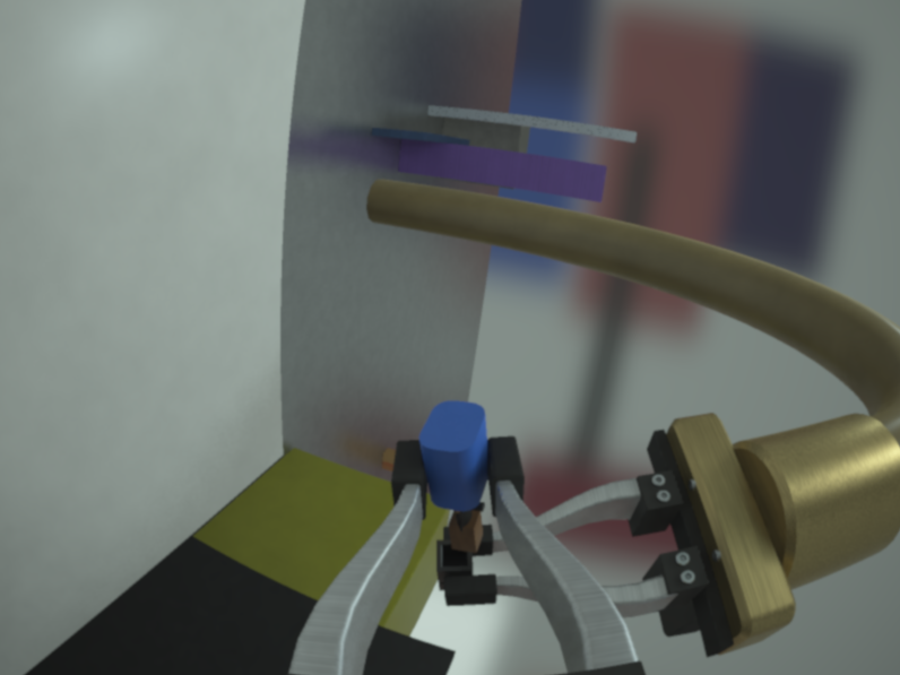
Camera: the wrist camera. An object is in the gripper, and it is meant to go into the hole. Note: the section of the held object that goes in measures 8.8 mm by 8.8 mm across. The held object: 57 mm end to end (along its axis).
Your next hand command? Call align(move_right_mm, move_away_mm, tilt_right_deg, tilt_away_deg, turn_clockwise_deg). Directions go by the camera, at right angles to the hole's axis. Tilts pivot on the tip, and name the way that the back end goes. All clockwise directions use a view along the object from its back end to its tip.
align(-5.0, 0.9, 4, -11, -18)

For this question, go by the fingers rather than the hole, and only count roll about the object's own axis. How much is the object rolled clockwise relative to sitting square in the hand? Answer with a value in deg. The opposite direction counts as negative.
18

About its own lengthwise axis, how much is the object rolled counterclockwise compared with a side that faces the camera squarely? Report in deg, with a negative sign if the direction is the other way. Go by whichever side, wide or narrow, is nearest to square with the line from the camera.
-22
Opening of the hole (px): (454, 554)
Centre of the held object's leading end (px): (467, 541)
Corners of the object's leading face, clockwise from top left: (459, 530), (482, 534), (476, 553), (453, 548)
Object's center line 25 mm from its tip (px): (462, 498)
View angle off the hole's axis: 23 degrees
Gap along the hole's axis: 1.40 cm
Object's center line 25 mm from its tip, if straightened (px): (467, 509)
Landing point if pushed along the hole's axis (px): (467, 556)
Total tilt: 11 degrees
